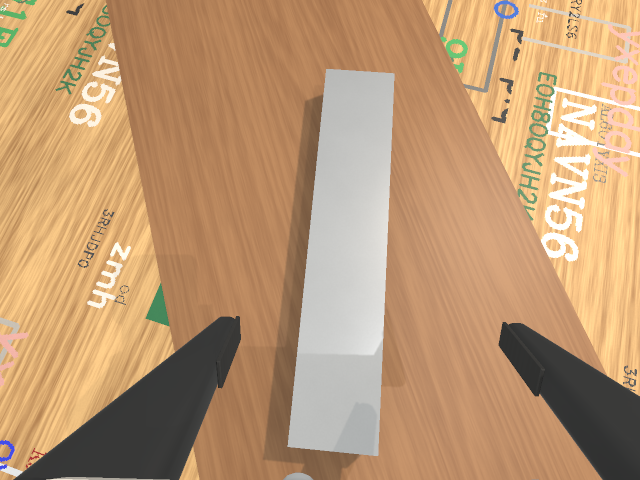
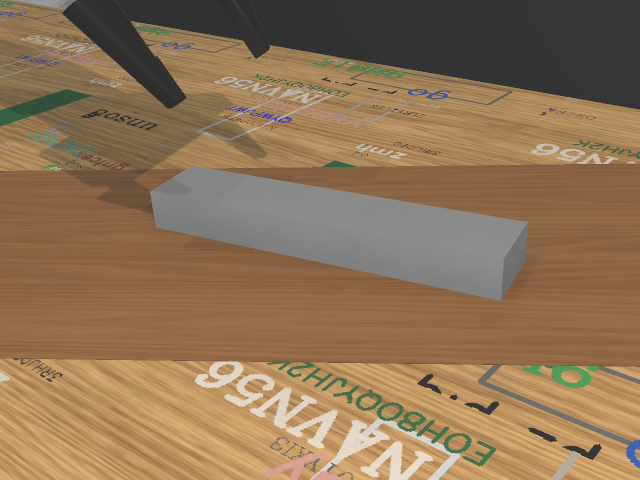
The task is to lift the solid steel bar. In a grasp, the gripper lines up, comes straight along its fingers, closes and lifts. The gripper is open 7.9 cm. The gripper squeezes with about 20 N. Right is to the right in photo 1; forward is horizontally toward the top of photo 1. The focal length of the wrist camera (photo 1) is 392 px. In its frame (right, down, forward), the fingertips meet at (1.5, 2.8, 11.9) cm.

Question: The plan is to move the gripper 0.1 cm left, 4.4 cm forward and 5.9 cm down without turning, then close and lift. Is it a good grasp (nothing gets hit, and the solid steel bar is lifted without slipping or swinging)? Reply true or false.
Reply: false

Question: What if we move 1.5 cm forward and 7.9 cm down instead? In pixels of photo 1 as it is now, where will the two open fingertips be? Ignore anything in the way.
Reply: (273, 307) and (429, 311)
